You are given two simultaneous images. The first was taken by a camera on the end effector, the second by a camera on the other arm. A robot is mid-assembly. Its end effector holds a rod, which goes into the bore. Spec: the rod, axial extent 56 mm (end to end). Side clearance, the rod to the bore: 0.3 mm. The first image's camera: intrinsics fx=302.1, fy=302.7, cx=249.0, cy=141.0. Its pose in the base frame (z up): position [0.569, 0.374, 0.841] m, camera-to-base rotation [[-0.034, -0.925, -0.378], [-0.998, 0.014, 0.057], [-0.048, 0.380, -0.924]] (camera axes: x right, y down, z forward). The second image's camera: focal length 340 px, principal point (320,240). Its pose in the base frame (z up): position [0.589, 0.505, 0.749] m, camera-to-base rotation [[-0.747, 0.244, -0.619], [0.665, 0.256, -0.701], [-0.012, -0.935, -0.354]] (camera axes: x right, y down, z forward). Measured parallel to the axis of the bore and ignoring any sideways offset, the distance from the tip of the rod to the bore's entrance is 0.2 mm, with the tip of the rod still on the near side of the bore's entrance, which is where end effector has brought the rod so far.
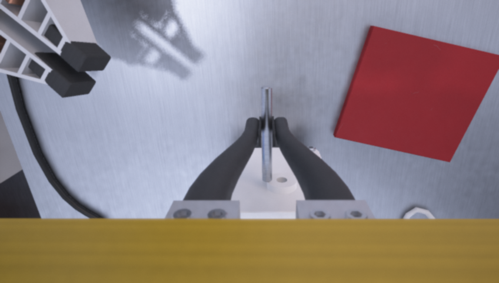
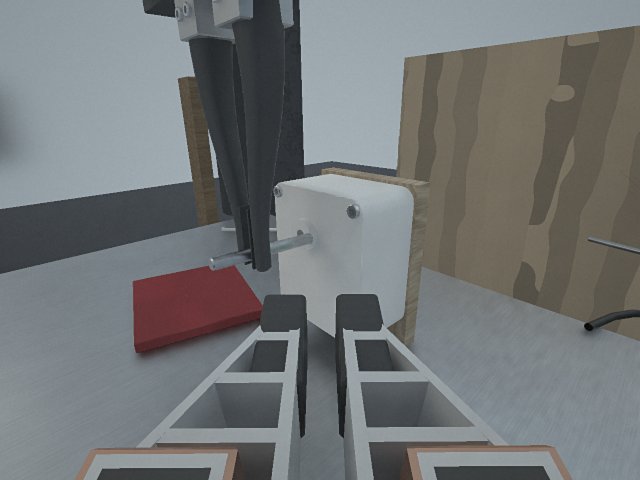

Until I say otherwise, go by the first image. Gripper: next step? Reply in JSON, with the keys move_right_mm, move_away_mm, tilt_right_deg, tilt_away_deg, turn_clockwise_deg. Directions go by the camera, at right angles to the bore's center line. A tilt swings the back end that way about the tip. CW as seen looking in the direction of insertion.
{"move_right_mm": 8.6, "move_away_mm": 0.9, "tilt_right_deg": 0, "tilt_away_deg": 2, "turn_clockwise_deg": 0}
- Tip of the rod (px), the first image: (267,180)
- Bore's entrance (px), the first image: (281,179)
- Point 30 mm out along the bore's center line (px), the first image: (282,131)
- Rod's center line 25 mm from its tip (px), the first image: (266,141)
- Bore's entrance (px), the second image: (300,235)
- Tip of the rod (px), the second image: (310,238)
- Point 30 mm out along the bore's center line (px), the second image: (253,249)
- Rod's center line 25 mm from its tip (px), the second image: (270,248)
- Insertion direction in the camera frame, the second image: [0.75, -0.24, 0.62]
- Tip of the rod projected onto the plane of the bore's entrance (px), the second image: (310,238)
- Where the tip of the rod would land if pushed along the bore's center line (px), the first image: (267,180)
